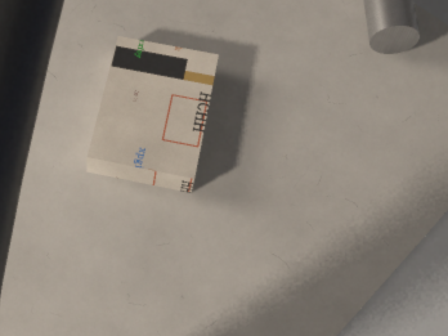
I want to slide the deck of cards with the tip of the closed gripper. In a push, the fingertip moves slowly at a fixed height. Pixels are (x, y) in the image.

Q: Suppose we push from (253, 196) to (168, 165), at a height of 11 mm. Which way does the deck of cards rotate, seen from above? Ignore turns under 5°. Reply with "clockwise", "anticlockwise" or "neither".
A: clockwise

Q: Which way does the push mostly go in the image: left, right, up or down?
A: left
